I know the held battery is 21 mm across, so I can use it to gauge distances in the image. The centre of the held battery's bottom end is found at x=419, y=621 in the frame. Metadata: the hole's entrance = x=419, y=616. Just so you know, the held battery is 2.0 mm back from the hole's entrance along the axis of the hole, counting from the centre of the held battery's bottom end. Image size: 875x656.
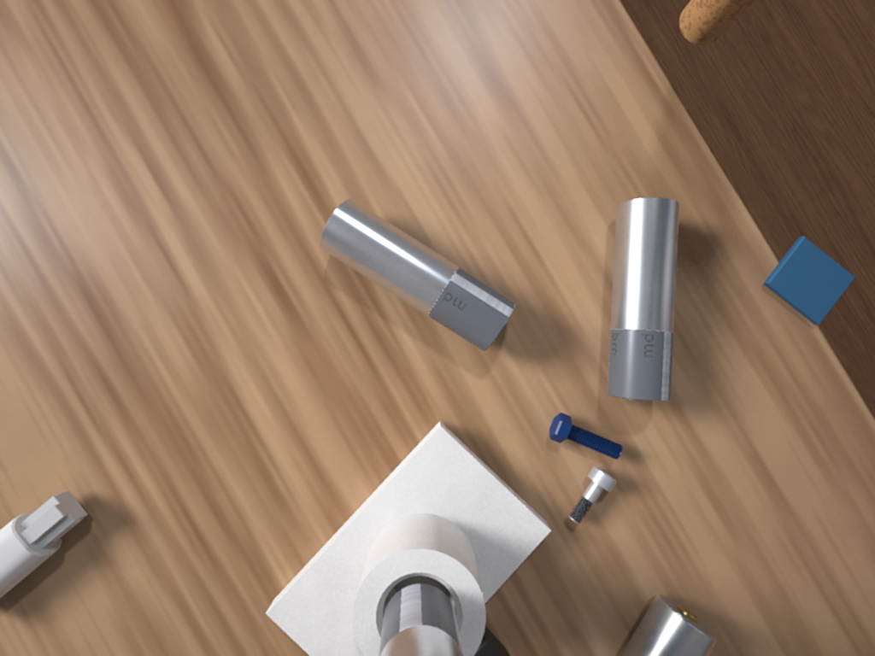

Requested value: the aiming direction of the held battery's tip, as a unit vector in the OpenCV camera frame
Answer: [-0.05, 0.13, 0.99]
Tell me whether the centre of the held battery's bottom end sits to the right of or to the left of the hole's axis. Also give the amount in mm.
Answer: 0 mm
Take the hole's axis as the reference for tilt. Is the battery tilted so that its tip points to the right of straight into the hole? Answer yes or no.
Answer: no
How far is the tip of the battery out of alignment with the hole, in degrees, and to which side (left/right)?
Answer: 2 degrees, left
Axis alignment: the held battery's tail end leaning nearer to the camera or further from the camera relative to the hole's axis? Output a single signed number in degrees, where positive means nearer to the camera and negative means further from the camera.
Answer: 5
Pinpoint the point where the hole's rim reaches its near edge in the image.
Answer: x=420, y=578
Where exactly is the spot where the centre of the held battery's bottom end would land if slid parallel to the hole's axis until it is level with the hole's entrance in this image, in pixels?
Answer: x=419, y=617
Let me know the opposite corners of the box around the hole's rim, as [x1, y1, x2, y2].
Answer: [382, 579, 456, 654]
